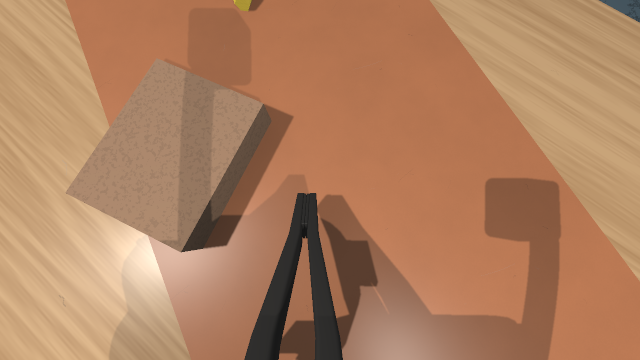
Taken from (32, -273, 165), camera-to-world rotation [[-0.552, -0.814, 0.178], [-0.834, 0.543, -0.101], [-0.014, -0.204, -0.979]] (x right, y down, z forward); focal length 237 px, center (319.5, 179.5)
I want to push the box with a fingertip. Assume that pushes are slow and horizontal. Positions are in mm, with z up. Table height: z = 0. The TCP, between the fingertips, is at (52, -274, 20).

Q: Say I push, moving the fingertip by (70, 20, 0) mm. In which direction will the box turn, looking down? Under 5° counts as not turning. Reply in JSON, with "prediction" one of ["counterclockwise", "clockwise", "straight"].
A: {"prediction": "counterclockwise"}

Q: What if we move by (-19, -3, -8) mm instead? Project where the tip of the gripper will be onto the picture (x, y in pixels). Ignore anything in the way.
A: (327, 224)

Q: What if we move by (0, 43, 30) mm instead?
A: (226, 243)

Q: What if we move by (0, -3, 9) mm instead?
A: (311, 195)
